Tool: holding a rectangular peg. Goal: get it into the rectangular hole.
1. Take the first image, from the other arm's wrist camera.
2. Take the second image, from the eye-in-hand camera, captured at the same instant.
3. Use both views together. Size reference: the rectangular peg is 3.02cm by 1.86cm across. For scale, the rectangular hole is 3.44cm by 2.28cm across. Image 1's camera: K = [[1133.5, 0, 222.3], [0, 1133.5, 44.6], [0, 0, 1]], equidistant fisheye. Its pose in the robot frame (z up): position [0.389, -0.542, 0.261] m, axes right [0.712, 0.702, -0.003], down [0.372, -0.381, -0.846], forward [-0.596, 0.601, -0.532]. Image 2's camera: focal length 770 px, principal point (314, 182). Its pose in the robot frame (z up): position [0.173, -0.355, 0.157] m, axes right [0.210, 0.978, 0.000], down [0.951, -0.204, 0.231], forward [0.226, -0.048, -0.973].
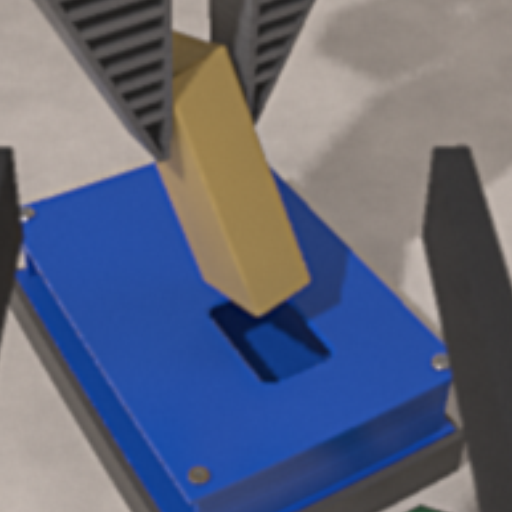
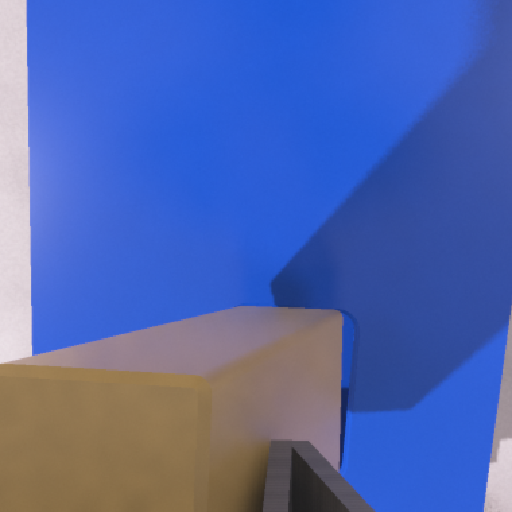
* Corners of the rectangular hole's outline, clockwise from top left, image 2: (230, 306), (356, 314), (341, 482), (222, 474)
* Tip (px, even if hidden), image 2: (286, 398)
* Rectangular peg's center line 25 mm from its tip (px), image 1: (228, 208)
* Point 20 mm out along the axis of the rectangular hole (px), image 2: (283, 459)
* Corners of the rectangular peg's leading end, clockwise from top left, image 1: (207, 280), (254, 250), (309, 283), (259, 316)

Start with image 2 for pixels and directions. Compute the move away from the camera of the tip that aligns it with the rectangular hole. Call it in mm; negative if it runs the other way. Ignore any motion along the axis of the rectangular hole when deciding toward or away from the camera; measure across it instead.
7

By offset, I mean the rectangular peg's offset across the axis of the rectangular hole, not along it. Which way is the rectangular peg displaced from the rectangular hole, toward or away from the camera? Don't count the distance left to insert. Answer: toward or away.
toward
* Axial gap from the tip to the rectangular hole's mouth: 13 mm

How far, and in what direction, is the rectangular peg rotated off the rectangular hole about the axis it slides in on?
4 degrees counterclockwise

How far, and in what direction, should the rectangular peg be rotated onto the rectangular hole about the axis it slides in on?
4 degrees clockwise

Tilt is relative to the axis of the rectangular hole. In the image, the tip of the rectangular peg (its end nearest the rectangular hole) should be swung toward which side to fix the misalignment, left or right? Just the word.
left

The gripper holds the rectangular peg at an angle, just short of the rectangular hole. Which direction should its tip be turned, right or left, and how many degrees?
Left, 11 degrees
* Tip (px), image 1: (256, 282)
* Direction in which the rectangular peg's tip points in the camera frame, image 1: [0.32, 0.88, 0.35]
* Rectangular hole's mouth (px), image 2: (287, 396)

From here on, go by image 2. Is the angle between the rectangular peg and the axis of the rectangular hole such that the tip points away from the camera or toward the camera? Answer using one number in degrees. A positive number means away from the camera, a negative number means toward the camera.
18

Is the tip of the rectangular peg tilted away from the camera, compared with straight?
Yes
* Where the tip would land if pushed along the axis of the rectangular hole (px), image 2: (288, 361)
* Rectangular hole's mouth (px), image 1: (269, 330)
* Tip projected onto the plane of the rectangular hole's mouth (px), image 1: (256, 315)

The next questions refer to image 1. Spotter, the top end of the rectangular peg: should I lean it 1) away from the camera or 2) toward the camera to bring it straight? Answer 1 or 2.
2

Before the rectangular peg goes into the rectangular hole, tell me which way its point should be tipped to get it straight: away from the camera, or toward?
Away
